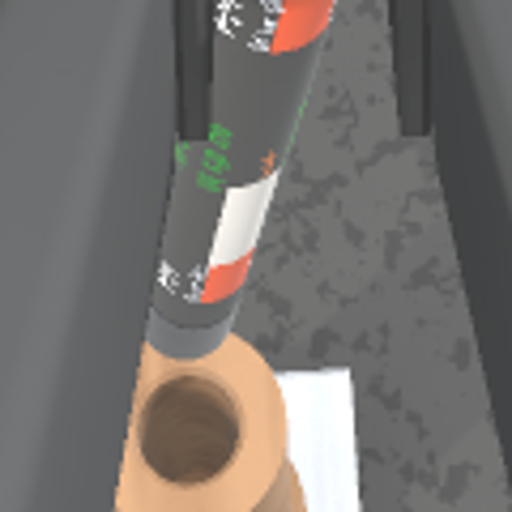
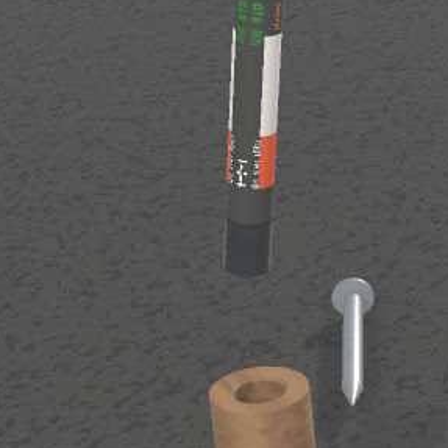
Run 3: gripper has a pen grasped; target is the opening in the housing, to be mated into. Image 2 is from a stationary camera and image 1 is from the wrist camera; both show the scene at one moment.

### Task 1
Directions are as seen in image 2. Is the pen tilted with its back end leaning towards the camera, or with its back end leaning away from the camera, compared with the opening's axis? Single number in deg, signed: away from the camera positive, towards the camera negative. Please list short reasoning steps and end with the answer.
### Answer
If it were straight, the pen would be seen about 66° from end-on
It's seen about 64° from end-on
Its back end leans 66 - 64 = 2° towards the camera, so its leading end points away from the camera
Answer: -2

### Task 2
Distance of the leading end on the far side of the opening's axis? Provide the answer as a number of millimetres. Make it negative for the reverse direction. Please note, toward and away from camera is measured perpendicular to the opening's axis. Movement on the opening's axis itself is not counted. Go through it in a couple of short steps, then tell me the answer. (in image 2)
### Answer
Image 2: leading end at (246, 271), opening at (259, 389)
Image 1: leading end at (184, 310), opening at (187, 427)
Let g be the gap along the axis, d the offset away from image 2's camera, and s the offset to the right in image 2
s ≈ 0.1 mm
In image 2 it looks 27.0 mm out along the axis: 0.88 g + 0.47 d = 27.0
In image 1 it looks 11.1 mm out along the axis: 0.29 g + 0.85 d - 0.43 s = 11.1
Solving: g = 29.0 mm, d = 3.2 mm
Answer: 3.2

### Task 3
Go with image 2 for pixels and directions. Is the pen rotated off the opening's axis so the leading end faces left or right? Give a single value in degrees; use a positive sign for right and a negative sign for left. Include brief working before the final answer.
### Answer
Leading end at (246, 271)
50 mm back along its center line: (256, 63)
If it were straight, that would be at (223, 61)
The difference has a component of 32.7 px right
At about 4.71 px/mm, that's 32.7 / 4.71 = 6.9 mm
Its back end leans asin(6.9 / 50) = 8° that way, so its leading end points left
Answer: -8
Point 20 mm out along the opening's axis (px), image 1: (178, 368)
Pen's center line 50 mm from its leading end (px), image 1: (225, 156)
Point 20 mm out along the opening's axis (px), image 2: (250, 312)
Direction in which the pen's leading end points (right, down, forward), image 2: [-0.13, 0.89, 0.43]
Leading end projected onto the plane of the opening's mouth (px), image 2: (258, 383)
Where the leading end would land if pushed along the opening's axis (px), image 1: (196, 399)

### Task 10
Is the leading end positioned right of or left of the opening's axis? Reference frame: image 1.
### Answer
Right

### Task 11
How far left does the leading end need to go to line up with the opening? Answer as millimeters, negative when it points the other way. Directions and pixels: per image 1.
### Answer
1.5

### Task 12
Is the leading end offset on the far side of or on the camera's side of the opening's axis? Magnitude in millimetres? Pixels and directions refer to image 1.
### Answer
Far side, 2.8 mm
